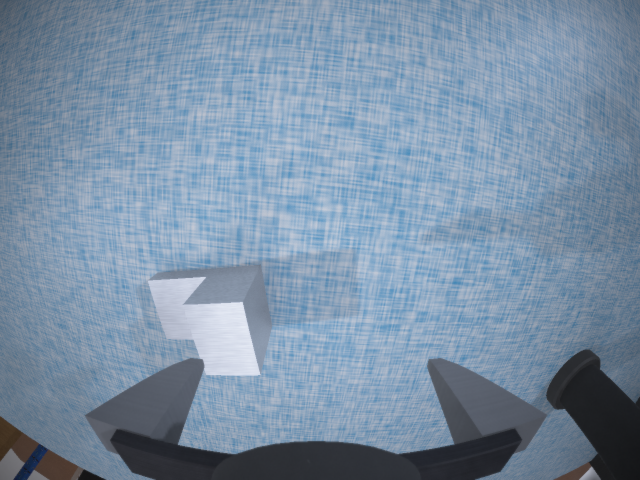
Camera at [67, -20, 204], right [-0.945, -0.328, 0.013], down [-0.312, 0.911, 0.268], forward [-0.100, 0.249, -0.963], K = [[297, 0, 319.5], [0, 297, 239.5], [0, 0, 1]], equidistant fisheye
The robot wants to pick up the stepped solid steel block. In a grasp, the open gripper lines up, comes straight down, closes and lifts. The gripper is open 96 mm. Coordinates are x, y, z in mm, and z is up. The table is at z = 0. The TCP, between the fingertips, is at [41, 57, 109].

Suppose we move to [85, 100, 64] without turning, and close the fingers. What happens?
The fingers miss it, and close on air.

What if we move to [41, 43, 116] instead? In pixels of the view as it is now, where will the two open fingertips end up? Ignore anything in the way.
[201, 350] and [449, 348]

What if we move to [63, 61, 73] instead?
[186, 313] and [366, 318]
